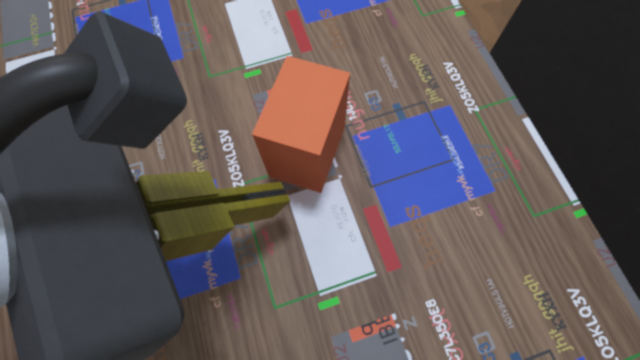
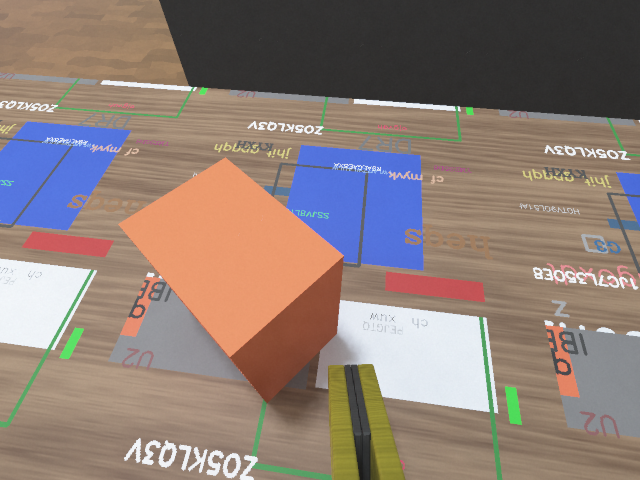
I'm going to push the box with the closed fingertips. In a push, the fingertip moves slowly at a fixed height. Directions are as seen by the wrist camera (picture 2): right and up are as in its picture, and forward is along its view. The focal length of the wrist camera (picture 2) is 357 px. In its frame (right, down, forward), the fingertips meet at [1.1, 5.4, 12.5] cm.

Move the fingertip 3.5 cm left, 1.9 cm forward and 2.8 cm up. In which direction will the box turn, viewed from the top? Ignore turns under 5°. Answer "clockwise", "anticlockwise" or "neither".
neither

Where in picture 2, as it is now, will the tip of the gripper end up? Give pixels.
[261, 303]

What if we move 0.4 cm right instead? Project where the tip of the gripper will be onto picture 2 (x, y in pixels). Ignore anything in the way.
[361, 393]

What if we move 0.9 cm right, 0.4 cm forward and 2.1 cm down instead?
[373, 446]

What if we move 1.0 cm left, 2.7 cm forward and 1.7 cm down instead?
[321, 407]

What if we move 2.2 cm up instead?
[350, 330]
